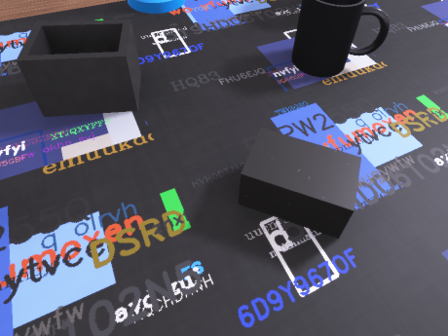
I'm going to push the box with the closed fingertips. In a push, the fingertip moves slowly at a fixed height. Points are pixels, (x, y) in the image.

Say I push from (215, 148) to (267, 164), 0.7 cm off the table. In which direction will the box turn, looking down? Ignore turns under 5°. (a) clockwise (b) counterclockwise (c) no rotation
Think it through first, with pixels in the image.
In the image, it goes mostly right.
The center of mass is at (298, 181). Projected to the push's height, it's at (295, 190).
The push's line passes above the center of mass.
Pushing right, above the center of mass, turns it clockwise.
Answer: a
